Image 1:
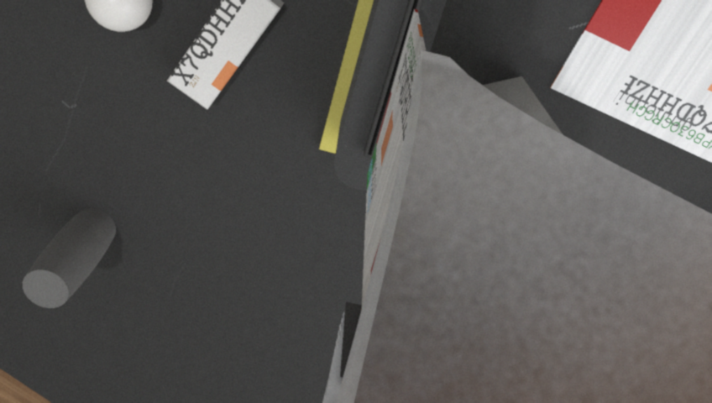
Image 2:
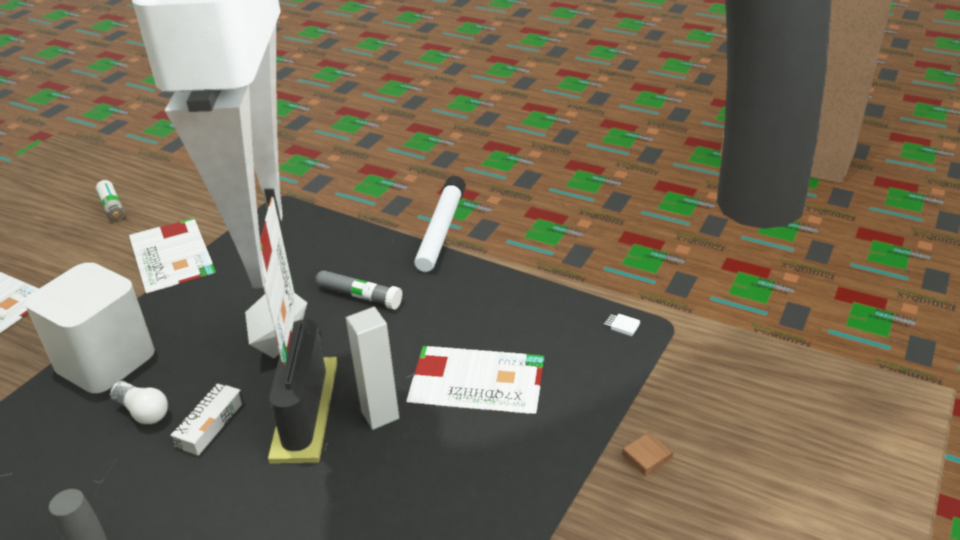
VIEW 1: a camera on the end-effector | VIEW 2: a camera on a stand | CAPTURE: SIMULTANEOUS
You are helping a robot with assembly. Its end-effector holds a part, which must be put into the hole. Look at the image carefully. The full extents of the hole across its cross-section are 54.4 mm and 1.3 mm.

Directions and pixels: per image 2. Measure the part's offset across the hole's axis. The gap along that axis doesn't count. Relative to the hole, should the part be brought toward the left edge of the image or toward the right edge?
It should be brought toward the right edge.
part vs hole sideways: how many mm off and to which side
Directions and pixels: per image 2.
1 mm, left
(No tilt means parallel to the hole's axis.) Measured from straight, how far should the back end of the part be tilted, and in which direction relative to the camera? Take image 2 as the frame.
2°, away from the camera
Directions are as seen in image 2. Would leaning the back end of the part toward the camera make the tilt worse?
Yes
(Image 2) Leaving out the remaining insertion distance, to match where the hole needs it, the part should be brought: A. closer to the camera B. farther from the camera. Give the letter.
B
